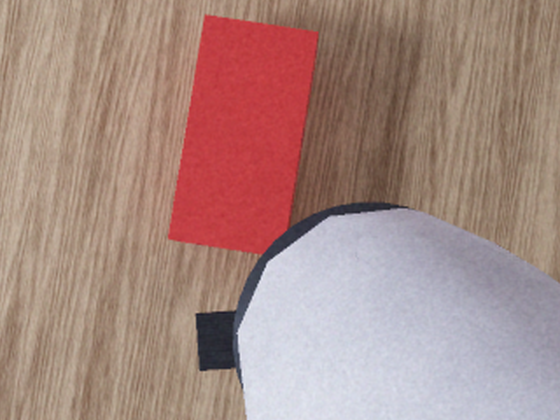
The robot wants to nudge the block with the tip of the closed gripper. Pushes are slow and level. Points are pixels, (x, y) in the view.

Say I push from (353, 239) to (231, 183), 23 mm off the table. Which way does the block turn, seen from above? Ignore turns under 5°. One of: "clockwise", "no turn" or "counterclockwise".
clockwise
